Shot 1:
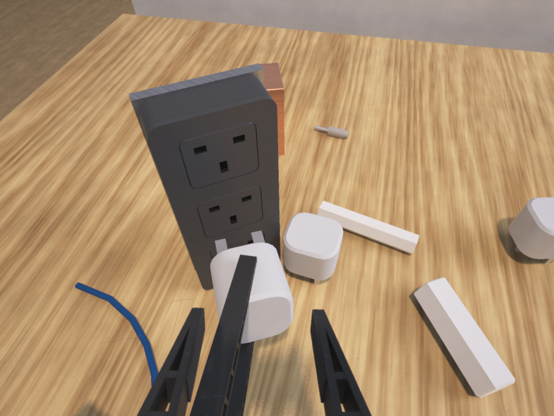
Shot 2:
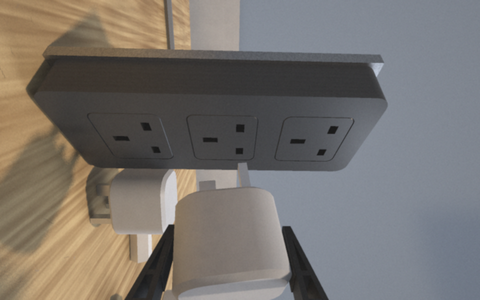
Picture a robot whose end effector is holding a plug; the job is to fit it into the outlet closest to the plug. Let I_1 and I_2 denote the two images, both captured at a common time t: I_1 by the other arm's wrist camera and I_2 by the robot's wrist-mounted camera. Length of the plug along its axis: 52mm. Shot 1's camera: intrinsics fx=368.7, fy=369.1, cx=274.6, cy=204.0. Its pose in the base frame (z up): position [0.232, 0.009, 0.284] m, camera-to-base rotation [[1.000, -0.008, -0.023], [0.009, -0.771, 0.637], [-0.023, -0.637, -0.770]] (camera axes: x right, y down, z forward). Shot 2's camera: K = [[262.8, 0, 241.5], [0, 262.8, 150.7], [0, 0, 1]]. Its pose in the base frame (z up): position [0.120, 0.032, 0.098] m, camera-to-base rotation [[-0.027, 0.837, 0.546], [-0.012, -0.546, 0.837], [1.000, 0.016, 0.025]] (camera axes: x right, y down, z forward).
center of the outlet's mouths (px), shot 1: x=232, y=212
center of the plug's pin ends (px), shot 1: x=240, y=247
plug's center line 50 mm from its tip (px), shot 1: x=257, y=317
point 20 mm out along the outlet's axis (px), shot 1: x=241, y=235
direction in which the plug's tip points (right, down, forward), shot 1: [-0.25, -0.66, 0.71]
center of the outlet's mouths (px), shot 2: x=223, y=140
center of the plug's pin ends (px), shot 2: x=222, y=181
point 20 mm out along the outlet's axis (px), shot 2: x=221, y=170
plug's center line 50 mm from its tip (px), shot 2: x=233, y=289
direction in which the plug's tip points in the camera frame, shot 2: [-0.13, -0.74, 0.66]
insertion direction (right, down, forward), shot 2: [0.00, -0.83, 0.56]
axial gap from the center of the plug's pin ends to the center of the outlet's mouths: 28.7 mm
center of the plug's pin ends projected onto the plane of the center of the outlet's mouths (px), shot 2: x=224, y=135
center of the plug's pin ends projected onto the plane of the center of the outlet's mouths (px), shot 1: x=226, y=214
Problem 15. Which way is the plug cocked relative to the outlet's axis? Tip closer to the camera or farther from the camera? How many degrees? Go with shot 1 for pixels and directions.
farther, 8 degrees
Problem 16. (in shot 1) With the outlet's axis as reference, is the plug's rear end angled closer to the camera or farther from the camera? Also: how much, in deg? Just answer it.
closer, 8 degrees
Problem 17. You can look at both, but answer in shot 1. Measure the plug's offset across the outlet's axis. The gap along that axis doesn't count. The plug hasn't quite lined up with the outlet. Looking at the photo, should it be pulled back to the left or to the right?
It should be pulled back to the right.
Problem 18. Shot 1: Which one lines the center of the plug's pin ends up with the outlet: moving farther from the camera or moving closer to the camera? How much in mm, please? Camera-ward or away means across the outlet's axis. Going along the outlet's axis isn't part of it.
farther, 1.3 mm
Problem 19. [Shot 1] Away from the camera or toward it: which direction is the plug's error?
Toward the camera.
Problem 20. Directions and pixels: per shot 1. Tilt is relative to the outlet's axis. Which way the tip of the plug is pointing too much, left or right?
It points too much to the right.
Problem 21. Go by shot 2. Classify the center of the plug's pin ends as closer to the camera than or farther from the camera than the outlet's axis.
closer
